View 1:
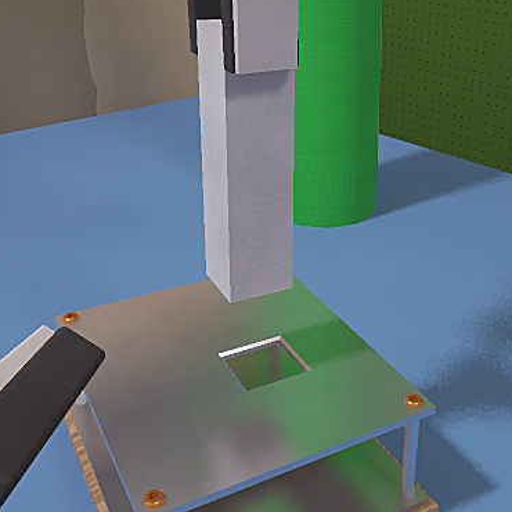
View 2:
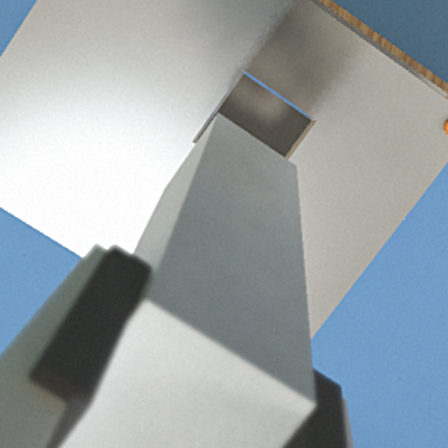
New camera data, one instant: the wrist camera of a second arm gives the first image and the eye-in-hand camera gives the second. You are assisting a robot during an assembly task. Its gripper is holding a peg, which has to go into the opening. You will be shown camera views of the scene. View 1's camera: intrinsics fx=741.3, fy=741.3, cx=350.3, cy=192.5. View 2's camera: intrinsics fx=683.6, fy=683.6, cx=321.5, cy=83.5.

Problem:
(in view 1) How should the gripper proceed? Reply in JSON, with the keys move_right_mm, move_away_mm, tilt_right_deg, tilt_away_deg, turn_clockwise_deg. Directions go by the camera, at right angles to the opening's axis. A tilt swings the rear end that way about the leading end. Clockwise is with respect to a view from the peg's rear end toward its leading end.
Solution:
{"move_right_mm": 4.7, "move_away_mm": -0.1, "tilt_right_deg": -1, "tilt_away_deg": 0, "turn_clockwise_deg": 0}
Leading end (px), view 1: [248, 280]
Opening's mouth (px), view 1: [264, 361]
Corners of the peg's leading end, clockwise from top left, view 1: [206, 273], [265, 260], [292, 288], [230, 303]
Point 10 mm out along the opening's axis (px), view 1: [263, 339]
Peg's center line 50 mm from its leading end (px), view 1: [246, 148]
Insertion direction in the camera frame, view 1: [-0.02, 0.93, 0.37]
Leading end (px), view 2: [230, 177]
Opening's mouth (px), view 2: [254, 131]
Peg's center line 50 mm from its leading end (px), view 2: [209, 269]
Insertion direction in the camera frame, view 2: [-0.04, -0.19, 0.98]
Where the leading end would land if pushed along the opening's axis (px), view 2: [240, 138]
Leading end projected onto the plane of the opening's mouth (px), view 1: [251, 362]
